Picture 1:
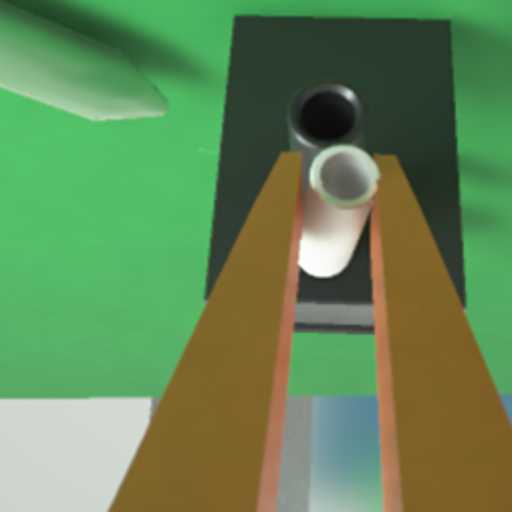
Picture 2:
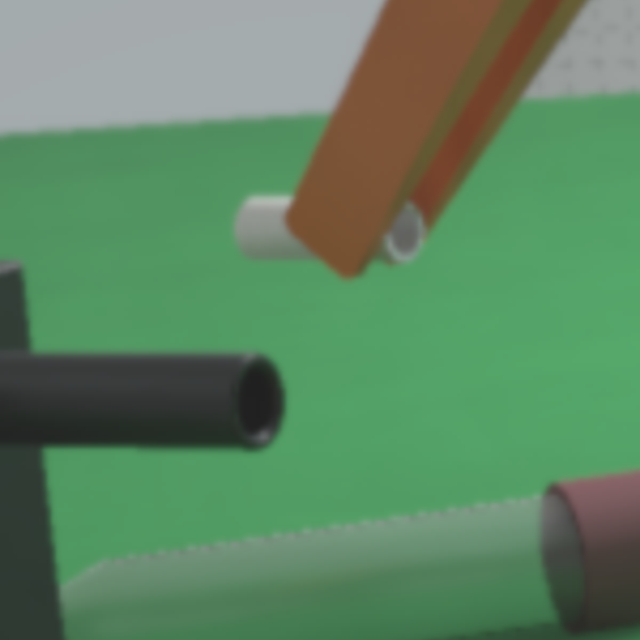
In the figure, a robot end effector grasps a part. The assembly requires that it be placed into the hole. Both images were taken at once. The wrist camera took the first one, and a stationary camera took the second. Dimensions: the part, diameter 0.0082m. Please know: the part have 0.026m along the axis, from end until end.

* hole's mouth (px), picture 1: (328, 112)
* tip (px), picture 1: (322, 248)
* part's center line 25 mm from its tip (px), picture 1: (344, 178)
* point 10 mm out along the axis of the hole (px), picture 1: (328, 80)
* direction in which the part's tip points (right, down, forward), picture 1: [-0.08, 0.49, 0.87]
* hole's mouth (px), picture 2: (259, 402)
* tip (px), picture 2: (255, 229)
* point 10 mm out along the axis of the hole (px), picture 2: (321, 402)
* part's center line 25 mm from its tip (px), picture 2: (401, 231)
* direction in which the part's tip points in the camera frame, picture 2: [-0.77, -0.08, 0.64]
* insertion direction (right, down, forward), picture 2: [-0.83, -0.05, 0.55]
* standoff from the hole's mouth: 2.0 mm
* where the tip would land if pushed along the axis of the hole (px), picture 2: (242, 229)
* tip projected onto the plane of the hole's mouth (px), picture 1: (322, 252)
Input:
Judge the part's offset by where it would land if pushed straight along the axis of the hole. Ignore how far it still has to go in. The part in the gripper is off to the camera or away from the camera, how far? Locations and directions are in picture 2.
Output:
To the camera, 3.9 mm.
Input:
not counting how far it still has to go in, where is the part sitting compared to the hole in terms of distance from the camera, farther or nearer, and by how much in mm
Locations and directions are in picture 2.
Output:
nearer, 3.9 mm
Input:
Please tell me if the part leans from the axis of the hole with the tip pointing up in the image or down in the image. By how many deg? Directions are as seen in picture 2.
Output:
up, 1 degree
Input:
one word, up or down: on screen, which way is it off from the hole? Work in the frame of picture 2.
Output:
up
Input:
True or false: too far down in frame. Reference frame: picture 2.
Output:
False
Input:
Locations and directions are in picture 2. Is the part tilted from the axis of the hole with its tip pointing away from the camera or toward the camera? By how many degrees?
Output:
away, 6 degrees
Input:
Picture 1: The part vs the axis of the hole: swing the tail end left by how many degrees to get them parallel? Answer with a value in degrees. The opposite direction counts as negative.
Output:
6
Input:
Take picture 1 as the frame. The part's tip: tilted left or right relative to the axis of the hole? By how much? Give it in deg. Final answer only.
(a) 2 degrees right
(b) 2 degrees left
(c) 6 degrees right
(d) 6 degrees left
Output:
d
